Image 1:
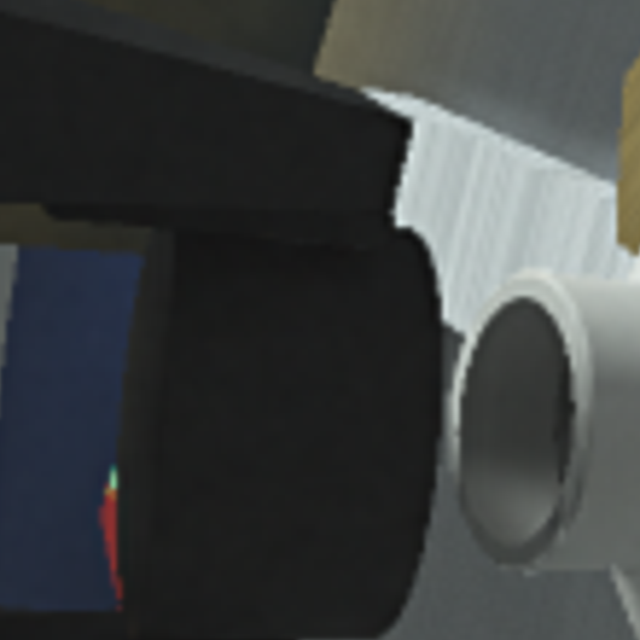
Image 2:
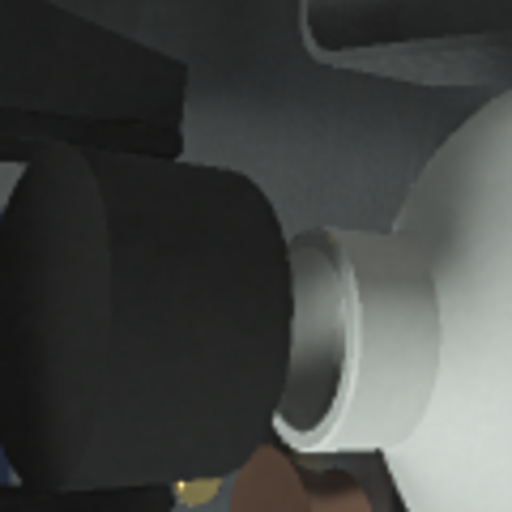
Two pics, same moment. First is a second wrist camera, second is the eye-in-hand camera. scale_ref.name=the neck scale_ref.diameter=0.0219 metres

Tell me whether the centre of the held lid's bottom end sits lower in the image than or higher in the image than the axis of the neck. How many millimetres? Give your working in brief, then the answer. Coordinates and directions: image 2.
Leading end at (208, 323), neck at (301, 339)
Gap along the axis ≈ 10.5 mm
Pushed straight on, it lands at (303, 326)
Its miss has a component of 13.2 px up in the image
Scale that way ≈ 10.36 px/mm
Offset = 13.2 / 10.36 = 1.3 mm
Final answer: Higher, 1.3 mm

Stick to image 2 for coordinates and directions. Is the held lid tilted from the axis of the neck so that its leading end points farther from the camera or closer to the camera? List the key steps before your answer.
Leading end at (208, 323)
10 mm back along its center line: (118, 320)
If it were straight, that would be at (111, 321)
The difference has a component of 5.3 px closer to the camera
At about 3.38 px/mm, that's 5.3 / 3.38 = 1.6 mm
Its back end leans asin(1.6 / 10) = 9° that way, so its leading end points farther from the camera
Final answer: Farther
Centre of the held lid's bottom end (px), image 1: (383, 432)
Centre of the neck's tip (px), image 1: (512, 420)
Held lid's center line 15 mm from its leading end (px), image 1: (181, 417)
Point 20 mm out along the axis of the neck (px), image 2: (115, 336)
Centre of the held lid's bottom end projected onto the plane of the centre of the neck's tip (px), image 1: (507, 435)

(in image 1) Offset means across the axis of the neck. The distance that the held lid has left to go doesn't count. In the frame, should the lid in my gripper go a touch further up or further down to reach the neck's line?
up
